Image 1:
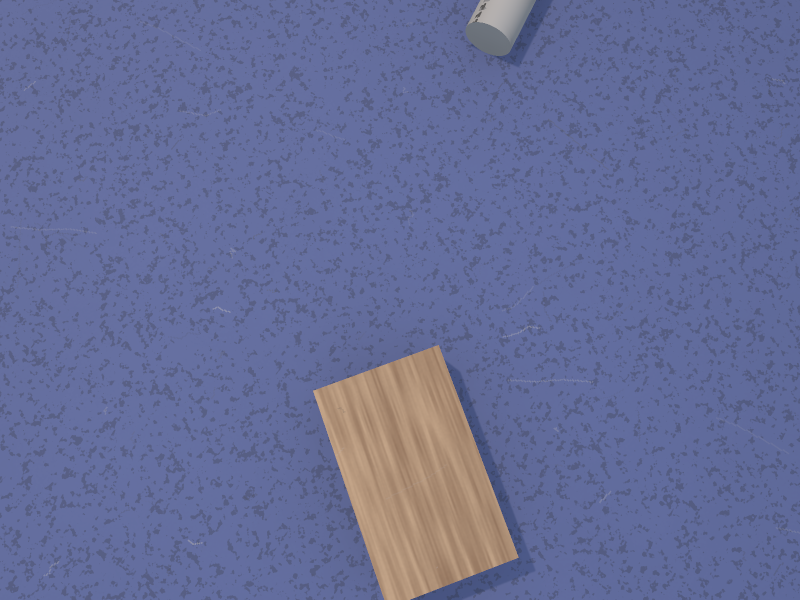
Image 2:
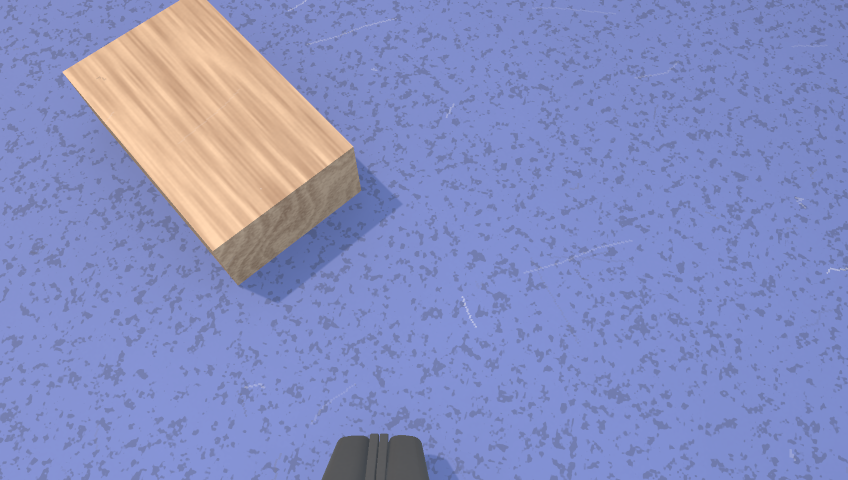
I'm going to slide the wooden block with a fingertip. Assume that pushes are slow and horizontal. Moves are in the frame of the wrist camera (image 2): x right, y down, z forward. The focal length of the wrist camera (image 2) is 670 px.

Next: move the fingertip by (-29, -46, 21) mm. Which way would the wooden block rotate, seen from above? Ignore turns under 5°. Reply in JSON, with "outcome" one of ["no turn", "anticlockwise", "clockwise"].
{"outcome": "no turn"}

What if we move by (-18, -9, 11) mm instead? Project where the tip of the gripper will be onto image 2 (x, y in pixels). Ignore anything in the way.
(297, 388)

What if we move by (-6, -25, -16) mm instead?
(337, 331)
